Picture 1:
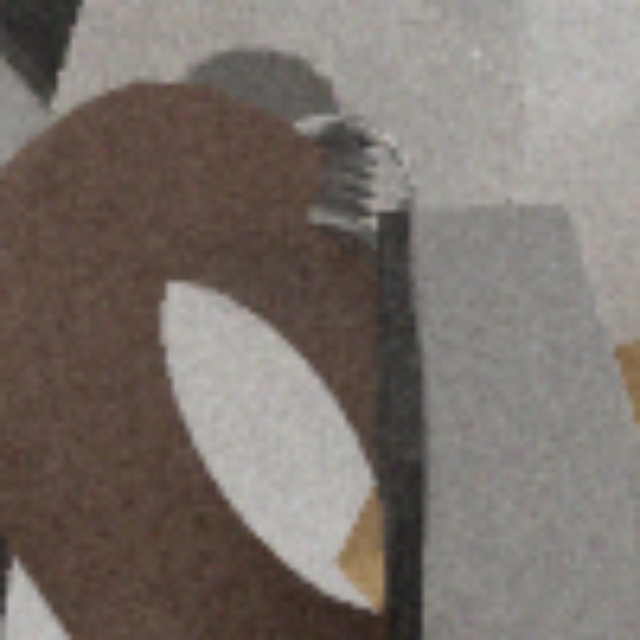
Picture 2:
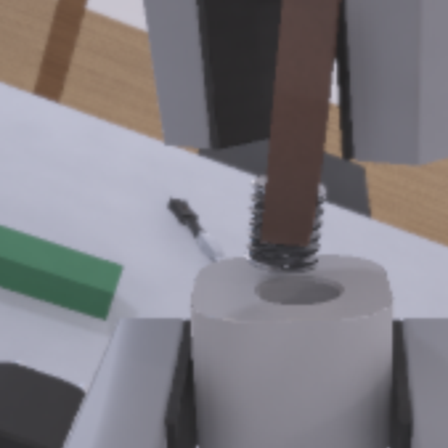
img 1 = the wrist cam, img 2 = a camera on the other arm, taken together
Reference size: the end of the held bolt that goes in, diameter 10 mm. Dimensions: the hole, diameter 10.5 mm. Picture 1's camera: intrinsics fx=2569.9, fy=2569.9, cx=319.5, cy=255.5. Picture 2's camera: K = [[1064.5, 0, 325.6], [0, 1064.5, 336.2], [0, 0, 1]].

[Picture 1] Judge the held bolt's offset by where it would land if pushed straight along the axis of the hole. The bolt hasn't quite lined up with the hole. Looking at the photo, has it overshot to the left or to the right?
It has overshot to the right.

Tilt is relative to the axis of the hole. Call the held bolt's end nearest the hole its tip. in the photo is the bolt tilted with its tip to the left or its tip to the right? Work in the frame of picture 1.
right

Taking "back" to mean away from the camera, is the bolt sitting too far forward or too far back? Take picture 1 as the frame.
too far back

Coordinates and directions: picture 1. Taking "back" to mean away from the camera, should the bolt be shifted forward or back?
forward

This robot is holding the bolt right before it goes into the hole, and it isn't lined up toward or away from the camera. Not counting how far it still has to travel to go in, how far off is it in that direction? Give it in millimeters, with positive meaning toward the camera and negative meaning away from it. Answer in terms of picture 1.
-1.6 mm

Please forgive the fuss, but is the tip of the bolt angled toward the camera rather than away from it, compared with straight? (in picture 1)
Yes

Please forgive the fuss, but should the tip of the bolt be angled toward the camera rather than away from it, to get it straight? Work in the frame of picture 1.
No

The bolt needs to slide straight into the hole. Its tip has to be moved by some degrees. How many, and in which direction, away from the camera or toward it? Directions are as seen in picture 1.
6 degrees, away from the camera.
